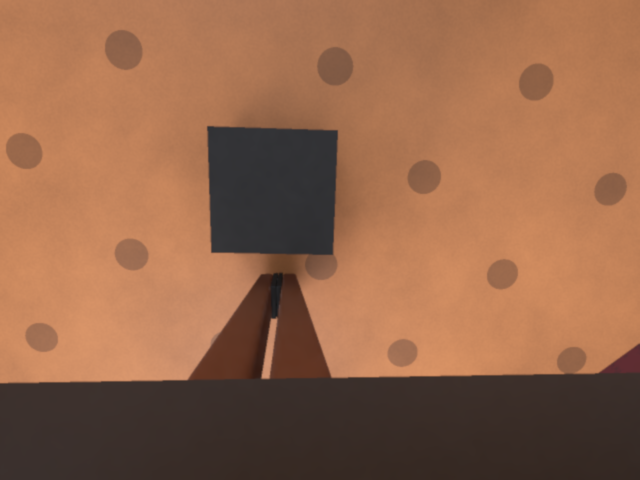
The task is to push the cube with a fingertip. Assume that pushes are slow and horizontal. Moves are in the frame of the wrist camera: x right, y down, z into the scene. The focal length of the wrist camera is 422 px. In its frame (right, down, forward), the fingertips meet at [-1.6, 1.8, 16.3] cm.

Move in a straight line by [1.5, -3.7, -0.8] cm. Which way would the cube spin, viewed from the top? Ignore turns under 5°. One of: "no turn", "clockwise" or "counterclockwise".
counterclockwise

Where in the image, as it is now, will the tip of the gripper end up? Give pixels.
[317, 190]

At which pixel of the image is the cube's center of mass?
[276, 186]
